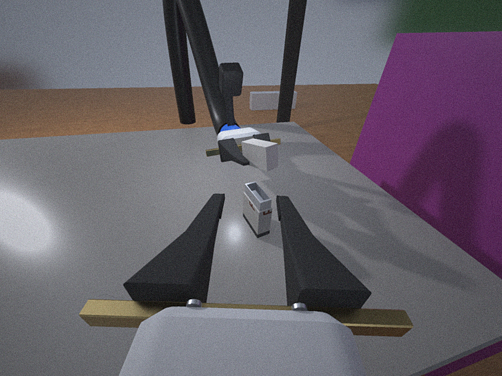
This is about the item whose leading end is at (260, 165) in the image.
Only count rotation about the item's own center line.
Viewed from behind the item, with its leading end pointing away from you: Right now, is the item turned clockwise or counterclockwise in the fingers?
counterclockwise
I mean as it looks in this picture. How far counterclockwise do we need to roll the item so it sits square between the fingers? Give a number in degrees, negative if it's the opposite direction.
-23
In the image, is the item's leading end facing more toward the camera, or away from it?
away
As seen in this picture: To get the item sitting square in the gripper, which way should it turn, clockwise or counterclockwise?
clockwise
